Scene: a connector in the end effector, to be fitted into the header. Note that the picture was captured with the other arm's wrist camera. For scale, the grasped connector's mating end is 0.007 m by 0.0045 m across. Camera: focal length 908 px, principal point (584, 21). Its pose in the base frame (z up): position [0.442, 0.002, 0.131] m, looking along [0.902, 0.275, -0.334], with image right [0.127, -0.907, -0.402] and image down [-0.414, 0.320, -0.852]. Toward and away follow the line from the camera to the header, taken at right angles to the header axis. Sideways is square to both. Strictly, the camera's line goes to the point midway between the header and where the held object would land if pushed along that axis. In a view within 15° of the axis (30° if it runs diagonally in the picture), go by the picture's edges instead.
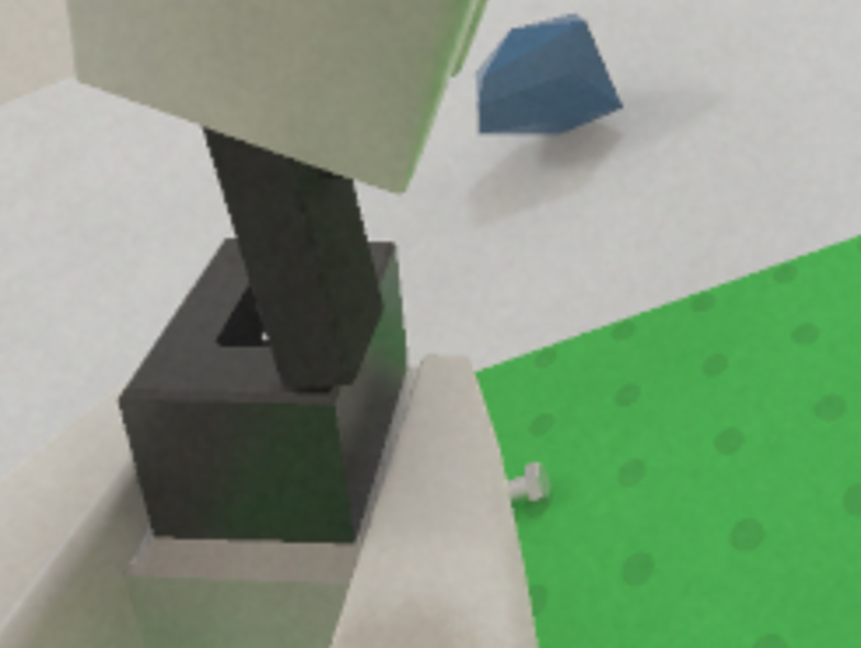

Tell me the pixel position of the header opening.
(271, 307)
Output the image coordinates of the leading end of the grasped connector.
(336, 347)
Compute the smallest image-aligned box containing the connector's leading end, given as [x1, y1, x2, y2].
[280, 307, 386, 391]
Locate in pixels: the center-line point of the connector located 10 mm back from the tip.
(299, 212)
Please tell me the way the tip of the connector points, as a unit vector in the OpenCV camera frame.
[0.11, 0.92, 0.38]
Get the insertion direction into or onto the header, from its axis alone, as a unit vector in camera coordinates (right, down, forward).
[0.01, 0.92, 0.38]
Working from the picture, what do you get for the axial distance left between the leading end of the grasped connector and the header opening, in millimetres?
0.4
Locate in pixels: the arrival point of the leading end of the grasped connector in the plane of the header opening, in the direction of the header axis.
(337, 352)
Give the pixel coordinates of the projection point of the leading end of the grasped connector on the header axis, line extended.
(270, 302)
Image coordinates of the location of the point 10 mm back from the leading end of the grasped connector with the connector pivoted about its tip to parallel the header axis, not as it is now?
(317, 211)
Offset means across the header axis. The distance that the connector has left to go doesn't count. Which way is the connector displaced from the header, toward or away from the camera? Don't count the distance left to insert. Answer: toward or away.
toward
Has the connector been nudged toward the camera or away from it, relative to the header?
Toward it
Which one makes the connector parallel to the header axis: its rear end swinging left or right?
Right
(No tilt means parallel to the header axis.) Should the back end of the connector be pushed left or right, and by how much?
Right, 6°
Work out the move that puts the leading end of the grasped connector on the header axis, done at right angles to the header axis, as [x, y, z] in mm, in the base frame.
[3.5, 5.5, 2.2]
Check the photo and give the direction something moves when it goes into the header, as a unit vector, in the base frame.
[-0.04, 0.40, -0.92]
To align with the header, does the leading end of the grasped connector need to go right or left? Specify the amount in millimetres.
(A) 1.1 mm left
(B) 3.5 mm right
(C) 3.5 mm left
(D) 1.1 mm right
C
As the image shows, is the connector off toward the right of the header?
Yes
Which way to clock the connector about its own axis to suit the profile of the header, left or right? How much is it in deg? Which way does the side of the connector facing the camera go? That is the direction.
2° right
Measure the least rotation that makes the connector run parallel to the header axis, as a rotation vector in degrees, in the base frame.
[6, 1, 0]
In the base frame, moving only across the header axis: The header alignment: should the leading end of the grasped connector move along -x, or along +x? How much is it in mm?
3.5 mm +x
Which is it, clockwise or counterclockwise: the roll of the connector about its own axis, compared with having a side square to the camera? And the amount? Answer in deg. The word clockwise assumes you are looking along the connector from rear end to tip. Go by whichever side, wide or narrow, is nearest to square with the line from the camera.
28° clockwise
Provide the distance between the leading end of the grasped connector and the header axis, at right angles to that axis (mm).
6.8
